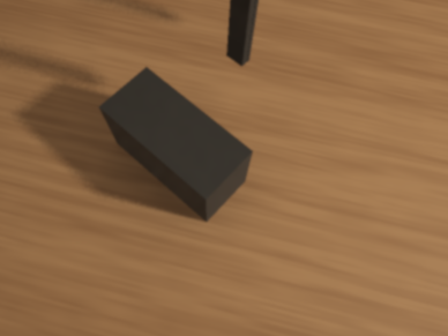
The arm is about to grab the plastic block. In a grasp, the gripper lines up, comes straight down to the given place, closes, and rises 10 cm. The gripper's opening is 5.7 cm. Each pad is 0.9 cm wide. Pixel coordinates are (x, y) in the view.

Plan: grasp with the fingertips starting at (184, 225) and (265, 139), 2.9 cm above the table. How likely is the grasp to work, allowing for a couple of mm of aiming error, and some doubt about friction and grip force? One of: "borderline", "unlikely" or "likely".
likely
